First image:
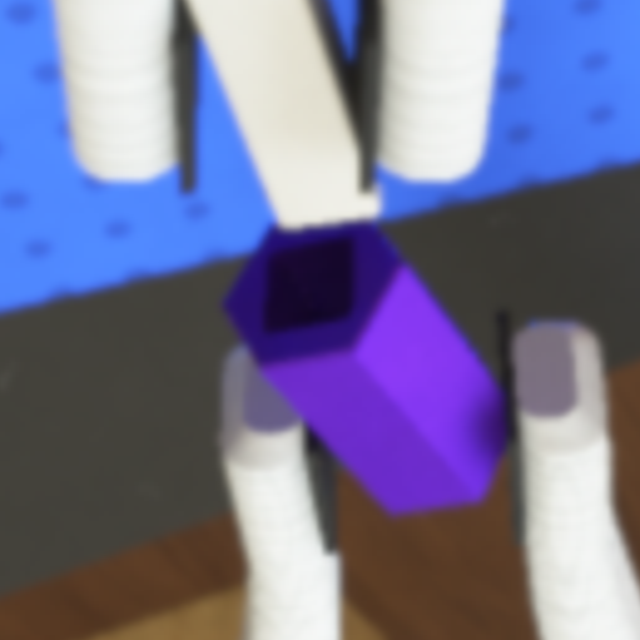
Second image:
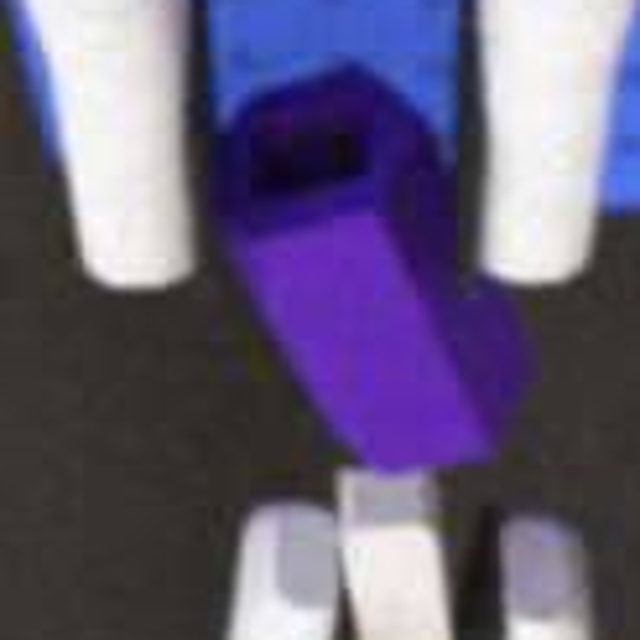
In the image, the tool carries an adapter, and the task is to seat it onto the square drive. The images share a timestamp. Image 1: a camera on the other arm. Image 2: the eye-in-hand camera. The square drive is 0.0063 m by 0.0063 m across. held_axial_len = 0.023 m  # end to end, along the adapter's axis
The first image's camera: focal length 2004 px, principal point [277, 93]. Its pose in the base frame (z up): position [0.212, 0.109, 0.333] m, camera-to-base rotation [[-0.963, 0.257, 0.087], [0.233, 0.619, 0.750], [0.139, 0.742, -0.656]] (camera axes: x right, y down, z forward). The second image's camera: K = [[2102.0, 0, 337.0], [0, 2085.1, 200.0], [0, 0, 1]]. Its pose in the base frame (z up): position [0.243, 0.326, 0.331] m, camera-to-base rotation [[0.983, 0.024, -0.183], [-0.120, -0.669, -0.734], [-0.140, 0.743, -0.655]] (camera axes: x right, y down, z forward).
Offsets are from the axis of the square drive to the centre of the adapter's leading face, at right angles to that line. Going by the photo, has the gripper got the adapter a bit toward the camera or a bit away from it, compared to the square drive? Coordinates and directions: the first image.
A bit away from the camera, 1.2 mm.
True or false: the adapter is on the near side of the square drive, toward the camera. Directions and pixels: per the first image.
False
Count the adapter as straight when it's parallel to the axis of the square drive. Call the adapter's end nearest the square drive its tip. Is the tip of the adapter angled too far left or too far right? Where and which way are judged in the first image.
Too far left
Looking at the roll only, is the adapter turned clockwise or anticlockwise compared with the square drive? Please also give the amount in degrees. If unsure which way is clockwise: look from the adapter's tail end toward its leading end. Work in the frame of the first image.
Anticlockwise, 3°
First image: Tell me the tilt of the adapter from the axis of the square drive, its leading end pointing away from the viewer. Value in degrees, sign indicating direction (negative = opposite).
4
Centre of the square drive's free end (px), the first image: [331, 186]
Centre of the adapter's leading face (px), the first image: [309, 284]
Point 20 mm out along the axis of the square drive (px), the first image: [389, 346]
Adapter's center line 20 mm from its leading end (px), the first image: [420, 415]
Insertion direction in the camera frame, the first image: [-0.23, -0.60, -0.76]
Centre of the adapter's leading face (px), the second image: [430, 392]
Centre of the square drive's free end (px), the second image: [386, 498]
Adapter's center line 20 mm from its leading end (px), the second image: [326, 185]
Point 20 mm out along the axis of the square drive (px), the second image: [353, 306]
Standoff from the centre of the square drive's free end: 10.9 mm
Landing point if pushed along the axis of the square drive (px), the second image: [444, 493]
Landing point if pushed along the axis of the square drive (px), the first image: [271, 193]
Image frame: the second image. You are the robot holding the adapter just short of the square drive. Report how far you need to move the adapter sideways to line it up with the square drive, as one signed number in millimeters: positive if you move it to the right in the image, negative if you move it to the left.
-3.9 mm
